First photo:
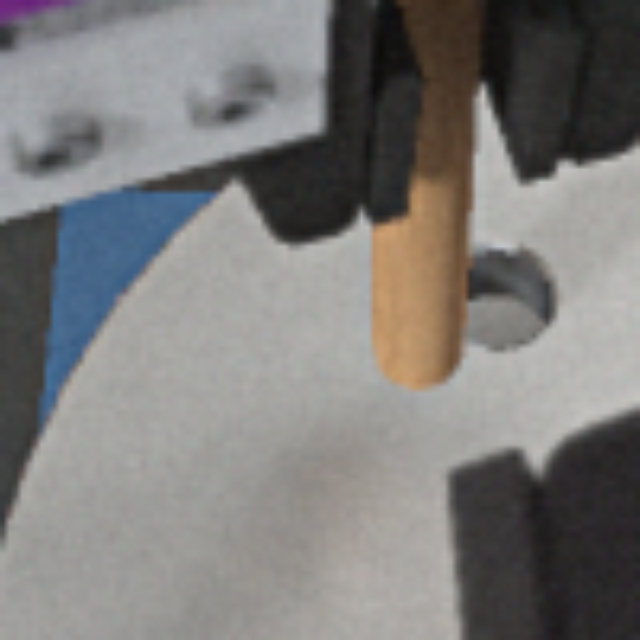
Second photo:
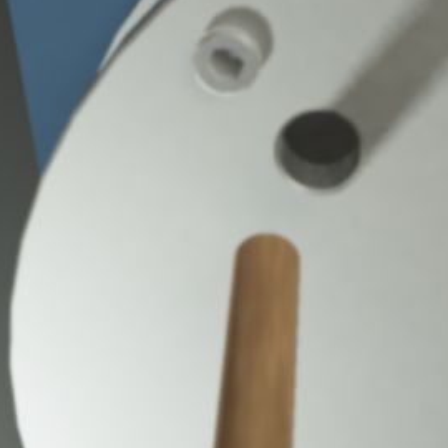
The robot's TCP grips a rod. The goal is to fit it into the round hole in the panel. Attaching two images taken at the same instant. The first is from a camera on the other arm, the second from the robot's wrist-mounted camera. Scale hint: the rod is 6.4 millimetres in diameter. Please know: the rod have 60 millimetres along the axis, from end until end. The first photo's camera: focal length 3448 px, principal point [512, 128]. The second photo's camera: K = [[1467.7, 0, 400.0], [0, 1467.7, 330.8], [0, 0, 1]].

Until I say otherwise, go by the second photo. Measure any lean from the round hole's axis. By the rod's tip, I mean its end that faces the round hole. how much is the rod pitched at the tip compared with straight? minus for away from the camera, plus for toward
+7°

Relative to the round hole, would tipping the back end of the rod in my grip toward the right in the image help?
No

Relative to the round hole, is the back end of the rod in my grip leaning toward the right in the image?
Yes

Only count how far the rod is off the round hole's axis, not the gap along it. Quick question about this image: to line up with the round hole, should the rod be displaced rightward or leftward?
It should be displaced rightward.

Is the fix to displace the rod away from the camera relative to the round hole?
No

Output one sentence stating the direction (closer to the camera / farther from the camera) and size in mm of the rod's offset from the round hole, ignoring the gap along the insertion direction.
The rod is 9.1 mm farther from the camera.

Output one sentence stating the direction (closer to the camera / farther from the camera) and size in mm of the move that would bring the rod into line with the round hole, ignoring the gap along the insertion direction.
Move it 9.1 mm closer to the camera.
